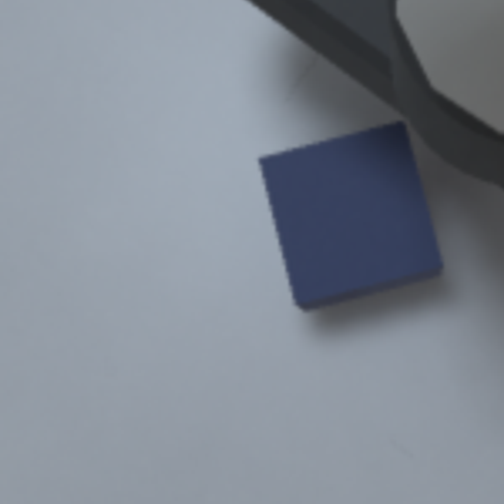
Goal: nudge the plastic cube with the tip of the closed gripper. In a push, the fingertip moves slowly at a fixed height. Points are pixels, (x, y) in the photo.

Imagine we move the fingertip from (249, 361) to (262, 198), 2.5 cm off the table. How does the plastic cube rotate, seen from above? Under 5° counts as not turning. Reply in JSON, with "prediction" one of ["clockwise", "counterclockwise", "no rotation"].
{"prediction": "clockwise"}

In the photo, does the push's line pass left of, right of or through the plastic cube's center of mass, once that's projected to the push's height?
Left of it
